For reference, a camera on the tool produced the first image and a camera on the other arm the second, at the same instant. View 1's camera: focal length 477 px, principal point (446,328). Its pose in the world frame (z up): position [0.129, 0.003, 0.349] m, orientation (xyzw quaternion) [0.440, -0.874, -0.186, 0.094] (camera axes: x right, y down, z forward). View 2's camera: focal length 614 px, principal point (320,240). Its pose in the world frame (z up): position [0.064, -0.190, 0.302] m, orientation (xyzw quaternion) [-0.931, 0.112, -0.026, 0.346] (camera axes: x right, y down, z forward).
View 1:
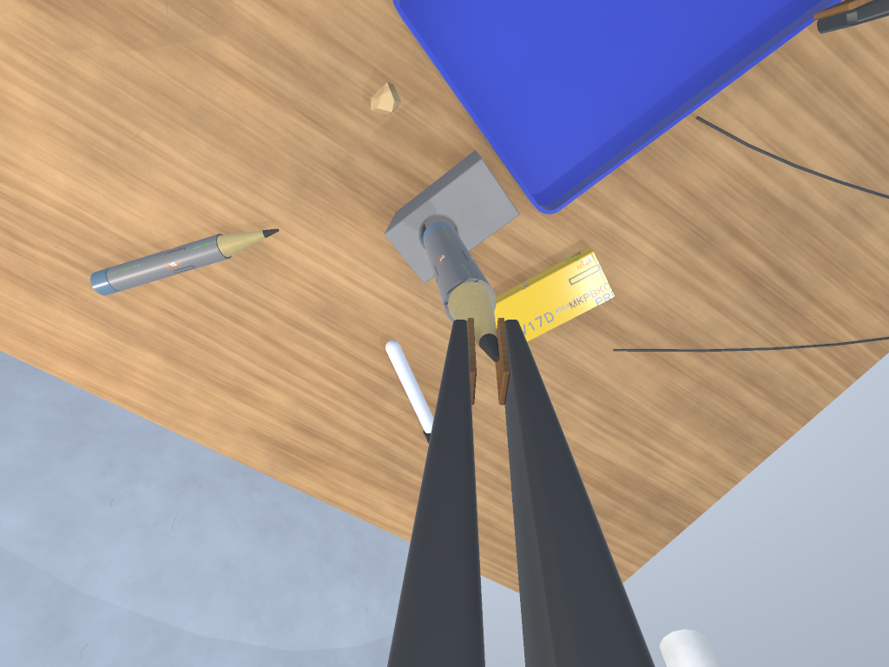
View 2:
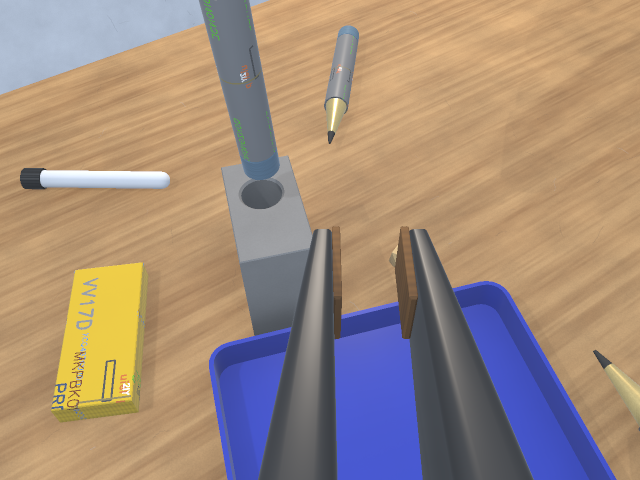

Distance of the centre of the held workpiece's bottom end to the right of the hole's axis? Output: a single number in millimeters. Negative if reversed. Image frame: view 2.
2.0

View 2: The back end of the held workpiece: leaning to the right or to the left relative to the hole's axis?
left

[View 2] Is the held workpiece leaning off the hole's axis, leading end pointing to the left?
no

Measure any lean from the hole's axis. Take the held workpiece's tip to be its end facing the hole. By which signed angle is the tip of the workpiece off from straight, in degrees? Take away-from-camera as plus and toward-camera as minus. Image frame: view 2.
+6°

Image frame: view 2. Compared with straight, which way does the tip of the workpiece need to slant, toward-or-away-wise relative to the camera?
Toward the camera

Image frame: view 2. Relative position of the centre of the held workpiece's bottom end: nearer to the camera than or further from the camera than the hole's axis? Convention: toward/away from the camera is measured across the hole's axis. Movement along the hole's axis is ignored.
nearer

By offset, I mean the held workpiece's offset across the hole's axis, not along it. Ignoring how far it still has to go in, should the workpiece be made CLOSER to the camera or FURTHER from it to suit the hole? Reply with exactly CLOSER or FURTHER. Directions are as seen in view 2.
FURTHER
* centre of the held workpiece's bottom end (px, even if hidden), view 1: (439,238)
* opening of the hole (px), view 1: (439,234)
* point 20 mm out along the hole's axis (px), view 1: (439,243)
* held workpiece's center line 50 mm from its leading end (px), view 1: (451,262)
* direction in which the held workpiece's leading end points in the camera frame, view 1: [-0.12, -0.40, 0.91]
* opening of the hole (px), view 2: (261,192)
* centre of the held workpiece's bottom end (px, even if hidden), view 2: (261,167)
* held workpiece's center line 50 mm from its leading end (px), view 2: (245,92)
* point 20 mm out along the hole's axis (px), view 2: (257,164)
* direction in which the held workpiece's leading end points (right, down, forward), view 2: [0.07, 0.56, 0.83]
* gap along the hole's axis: 19.7 mm
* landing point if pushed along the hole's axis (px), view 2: (265,194)
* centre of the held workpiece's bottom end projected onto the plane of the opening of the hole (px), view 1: (440,230)

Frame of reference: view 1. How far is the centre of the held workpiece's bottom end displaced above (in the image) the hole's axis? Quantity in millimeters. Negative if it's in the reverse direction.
2.7

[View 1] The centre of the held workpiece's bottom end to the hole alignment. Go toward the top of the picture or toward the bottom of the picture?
down
